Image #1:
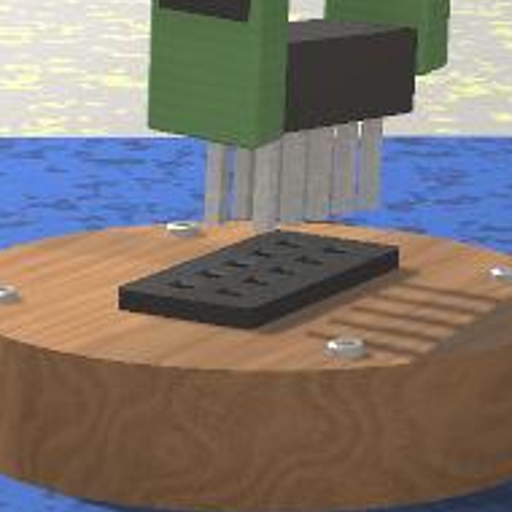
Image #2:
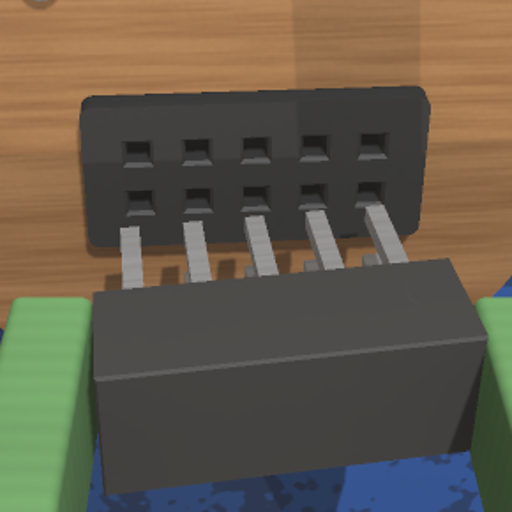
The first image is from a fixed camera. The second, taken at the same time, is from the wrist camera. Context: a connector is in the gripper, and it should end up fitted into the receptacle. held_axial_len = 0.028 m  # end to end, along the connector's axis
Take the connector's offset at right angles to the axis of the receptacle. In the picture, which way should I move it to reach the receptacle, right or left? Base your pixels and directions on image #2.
right
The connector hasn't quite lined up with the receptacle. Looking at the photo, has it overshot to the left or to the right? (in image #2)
It has overshot to the left.
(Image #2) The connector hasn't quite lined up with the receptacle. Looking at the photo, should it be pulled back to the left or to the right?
It should be pulled back to the right.
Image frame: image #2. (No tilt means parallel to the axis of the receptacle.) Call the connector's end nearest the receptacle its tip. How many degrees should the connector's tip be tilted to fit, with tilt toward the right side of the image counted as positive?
4°
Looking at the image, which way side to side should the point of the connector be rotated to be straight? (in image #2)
Right
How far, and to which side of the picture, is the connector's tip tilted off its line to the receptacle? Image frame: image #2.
4° to the left
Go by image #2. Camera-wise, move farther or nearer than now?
Nearer
